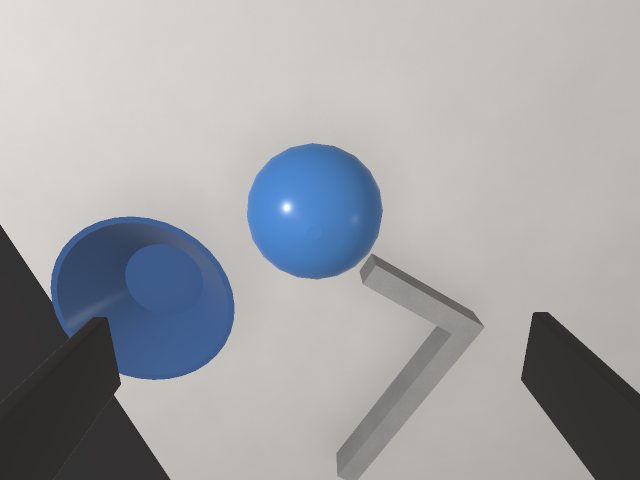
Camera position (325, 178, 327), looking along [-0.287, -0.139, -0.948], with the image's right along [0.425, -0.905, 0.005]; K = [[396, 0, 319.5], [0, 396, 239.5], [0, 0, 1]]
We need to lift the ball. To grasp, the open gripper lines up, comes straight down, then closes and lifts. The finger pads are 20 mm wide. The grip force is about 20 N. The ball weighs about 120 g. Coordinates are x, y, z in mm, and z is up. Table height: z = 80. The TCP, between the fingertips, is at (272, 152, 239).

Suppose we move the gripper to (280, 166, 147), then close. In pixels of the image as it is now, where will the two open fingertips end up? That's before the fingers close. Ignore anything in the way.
(187, 211) and (413, 208)

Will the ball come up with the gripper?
No.
